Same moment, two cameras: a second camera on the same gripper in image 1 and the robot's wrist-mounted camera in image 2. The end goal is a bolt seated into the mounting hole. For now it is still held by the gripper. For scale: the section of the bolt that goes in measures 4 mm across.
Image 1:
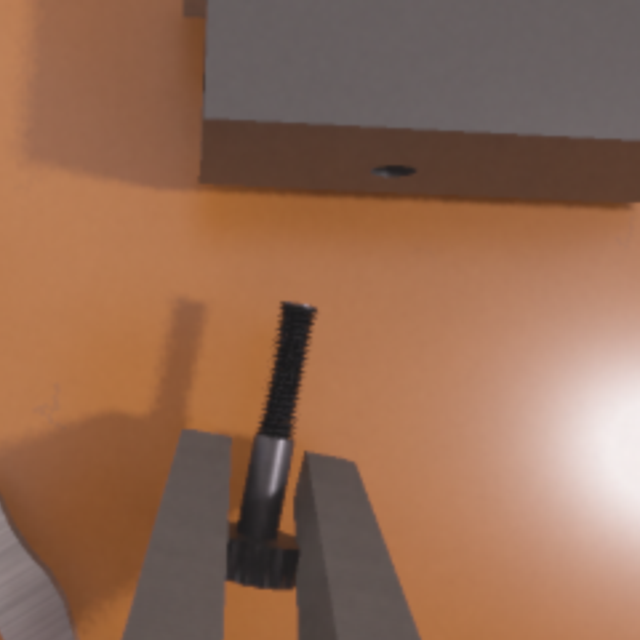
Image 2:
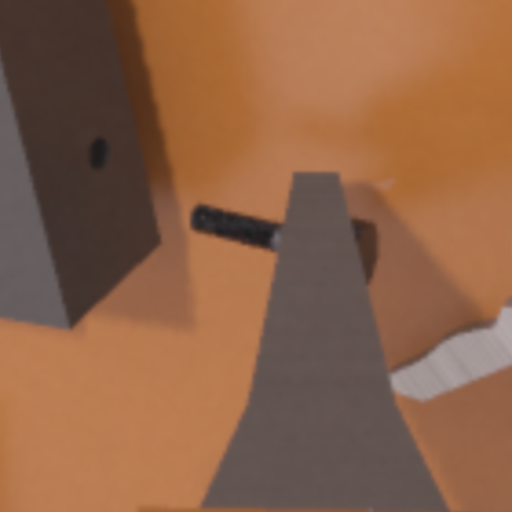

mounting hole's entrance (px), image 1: (393, 171)
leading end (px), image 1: (299, 305)
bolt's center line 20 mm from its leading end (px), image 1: (259, 519)
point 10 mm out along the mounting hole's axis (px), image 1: (394, 271)
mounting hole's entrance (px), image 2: (99, 154)
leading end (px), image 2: (196, 217)
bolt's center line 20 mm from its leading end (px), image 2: (331, 251)
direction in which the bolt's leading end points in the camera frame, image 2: [-0.88, -0.11, 0.47]
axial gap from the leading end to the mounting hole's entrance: 13.5 mm
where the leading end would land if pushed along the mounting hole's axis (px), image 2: (117, 209)
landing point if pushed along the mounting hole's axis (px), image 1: (301, 169)
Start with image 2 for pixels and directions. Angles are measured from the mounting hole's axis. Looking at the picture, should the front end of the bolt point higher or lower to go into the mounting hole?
lower
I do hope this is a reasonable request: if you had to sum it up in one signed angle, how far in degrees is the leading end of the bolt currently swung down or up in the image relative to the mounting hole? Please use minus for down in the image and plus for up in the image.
+8°
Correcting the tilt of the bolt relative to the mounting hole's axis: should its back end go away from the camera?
no
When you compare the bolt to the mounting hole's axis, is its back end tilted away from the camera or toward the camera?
away
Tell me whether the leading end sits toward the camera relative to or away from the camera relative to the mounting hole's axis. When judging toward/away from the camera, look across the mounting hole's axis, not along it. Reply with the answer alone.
away
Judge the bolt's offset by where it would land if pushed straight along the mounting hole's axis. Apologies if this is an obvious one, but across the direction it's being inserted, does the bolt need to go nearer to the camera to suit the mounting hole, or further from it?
nearer
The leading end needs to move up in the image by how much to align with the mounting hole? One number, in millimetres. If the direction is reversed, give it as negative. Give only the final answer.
7.5
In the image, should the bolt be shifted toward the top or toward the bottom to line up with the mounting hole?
Toward the top
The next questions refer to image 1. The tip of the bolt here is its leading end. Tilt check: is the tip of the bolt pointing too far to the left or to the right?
right
